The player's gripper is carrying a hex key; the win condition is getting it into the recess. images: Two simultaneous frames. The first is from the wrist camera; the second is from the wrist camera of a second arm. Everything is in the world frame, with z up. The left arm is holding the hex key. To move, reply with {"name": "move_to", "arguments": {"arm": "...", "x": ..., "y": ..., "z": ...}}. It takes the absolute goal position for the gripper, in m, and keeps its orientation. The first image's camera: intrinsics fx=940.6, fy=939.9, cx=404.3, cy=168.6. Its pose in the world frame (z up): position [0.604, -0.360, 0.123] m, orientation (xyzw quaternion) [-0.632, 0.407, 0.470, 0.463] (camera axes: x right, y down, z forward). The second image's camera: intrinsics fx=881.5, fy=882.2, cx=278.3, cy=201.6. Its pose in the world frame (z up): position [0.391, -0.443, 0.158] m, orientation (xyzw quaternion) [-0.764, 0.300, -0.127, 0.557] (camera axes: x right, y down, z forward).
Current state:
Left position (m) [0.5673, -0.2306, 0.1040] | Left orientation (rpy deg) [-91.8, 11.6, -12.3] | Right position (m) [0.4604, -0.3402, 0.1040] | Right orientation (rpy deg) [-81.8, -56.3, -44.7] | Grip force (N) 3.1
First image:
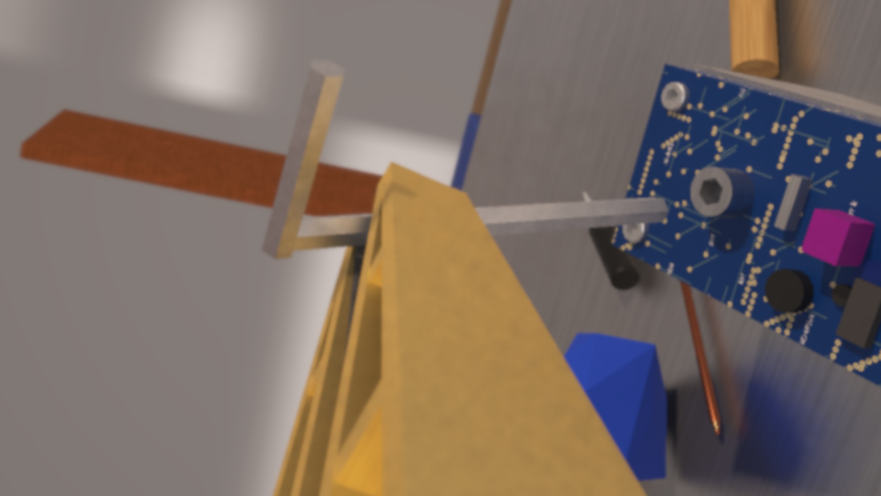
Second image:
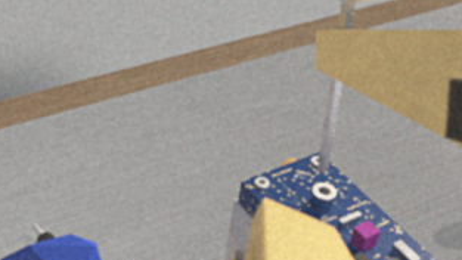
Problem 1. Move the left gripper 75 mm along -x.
{"name": "move_to", "arguments": {"arm": "left", "x": 0.4923, "y": -0.2306, "z": 0.1040}}
